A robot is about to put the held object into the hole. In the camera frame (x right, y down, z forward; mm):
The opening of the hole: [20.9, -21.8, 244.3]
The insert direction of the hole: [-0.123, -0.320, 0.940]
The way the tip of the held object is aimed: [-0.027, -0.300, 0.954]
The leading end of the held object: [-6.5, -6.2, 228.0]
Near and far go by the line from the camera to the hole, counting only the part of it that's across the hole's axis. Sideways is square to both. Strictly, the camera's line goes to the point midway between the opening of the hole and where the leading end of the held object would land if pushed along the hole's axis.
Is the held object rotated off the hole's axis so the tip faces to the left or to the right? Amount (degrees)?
4 deg right
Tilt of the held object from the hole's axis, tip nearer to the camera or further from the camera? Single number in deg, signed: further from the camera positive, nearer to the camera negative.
4
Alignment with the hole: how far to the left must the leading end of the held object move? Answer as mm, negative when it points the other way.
-30.6
